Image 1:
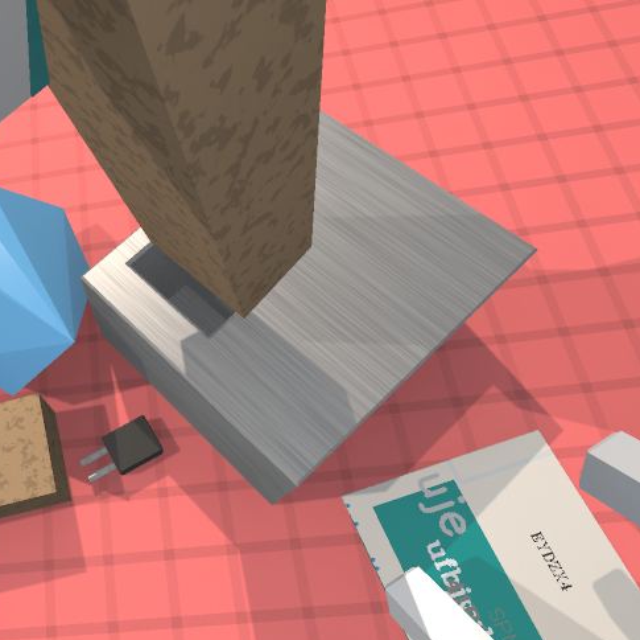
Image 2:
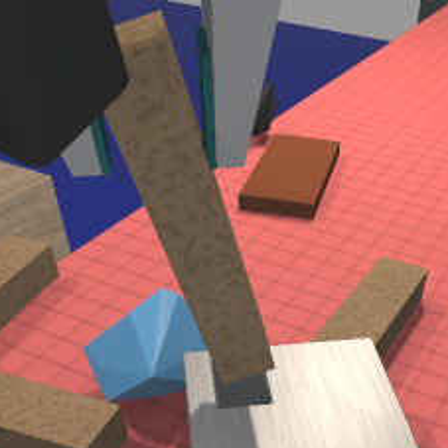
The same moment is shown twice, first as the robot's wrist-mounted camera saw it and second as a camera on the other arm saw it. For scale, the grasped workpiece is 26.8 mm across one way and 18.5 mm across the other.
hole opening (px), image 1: [196, 272]
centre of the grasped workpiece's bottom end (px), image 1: [226, 243]
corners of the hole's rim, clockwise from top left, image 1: [129, 263], [185, 215], [267, 282], [208, 335]
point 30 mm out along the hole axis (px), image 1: [199, 188]
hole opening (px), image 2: [240, 380]
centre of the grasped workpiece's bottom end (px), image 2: [243, 352]
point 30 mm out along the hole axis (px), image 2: [238, 313]
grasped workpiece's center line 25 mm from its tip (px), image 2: [220, 291]
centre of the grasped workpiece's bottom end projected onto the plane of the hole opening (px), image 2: [244, 393]
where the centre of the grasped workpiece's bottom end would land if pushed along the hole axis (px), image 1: [220, 290]
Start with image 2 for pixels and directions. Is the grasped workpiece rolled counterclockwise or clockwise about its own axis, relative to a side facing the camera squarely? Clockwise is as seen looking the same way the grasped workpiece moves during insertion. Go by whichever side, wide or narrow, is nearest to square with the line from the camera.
clockwise
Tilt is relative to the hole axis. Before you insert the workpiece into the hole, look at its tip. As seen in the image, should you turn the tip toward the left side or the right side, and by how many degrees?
The left side, 15.1 degrees
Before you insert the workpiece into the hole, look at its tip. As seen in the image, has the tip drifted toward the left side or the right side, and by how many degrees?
The right side, 15.1 degrees
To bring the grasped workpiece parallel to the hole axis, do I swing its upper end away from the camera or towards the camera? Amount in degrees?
0.9° away
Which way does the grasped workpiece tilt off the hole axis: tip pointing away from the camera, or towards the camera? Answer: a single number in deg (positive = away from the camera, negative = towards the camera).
0.9
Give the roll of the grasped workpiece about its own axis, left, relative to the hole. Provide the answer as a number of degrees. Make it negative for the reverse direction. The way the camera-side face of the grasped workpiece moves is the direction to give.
-0.9
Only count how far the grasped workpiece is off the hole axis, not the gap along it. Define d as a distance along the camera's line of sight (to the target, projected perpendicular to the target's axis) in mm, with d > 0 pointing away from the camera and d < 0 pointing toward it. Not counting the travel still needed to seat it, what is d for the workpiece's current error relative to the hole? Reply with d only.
-7.3
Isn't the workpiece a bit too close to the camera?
Yes
